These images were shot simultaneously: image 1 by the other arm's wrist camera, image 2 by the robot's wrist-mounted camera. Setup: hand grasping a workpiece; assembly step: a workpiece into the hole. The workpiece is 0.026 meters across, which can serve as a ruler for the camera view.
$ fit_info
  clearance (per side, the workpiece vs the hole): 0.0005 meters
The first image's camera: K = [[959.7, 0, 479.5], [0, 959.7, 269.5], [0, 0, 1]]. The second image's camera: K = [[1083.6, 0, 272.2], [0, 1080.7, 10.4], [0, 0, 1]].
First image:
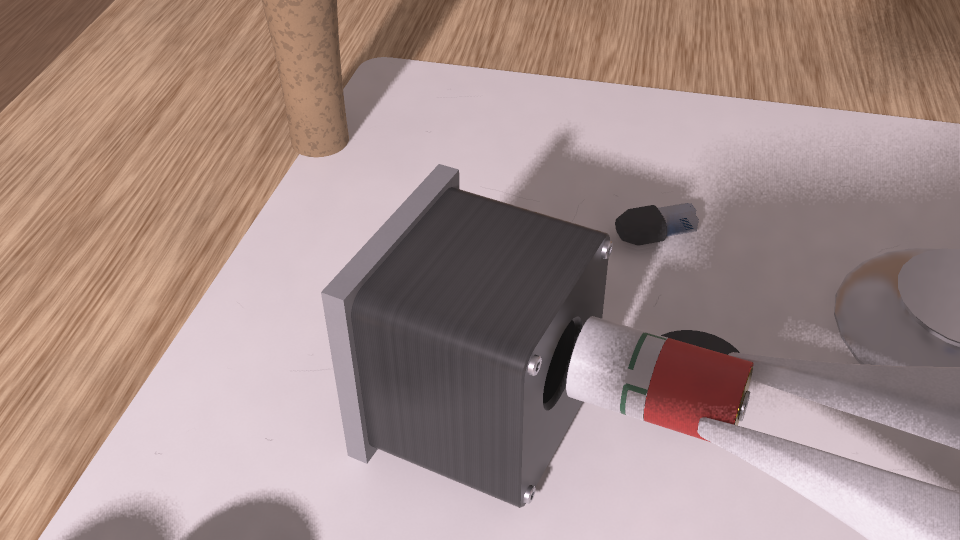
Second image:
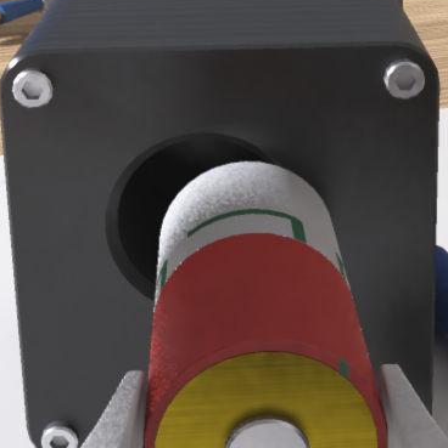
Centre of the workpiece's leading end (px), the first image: (580, 356)
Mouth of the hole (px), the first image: (563, 363)
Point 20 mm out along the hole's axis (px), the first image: (625, 385)
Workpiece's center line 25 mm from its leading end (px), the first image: (658, 380)
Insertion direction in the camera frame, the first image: [-0.89, -0.29, 0.34]
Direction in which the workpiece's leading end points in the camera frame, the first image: [-0.91, -0.26, 0.33]
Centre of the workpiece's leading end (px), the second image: (247, 242)
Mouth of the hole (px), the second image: (204, 225)
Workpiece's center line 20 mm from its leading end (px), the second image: (253, 308)
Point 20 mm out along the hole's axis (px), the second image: (199, 291)
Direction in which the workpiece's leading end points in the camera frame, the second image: [-0.06, -0.23, 0.97]
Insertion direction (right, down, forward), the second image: [-0.03, -0.25, 0.97]
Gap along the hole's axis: 3.1 mm
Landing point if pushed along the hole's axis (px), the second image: (247, 232)
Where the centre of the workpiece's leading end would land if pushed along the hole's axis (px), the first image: (570, 352)
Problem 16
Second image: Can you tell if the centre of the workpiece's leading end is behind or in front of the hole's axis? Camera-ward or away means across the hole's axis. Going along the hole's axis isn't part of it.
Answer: Behind
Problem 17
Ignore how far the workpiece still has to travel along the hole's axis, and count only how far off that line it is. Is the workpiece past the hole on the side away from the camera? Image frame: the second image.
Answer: Yes
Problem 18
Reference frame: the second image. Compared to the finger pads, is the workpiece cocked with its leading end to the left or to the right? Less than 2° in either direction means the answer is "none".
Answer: Left
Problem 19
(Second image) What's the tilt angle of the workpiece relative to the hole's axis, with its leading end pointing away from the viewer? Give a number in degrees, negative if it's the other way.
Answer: 1
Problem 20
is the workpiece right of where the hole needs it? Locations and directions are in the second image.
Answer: yes
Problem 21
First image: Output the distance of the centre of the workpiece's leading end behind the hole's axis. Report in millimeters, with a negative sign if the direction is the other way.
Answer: 5.3
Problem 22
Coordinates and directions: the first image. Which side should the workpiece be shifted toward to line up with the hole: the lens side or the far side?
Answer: the lens side
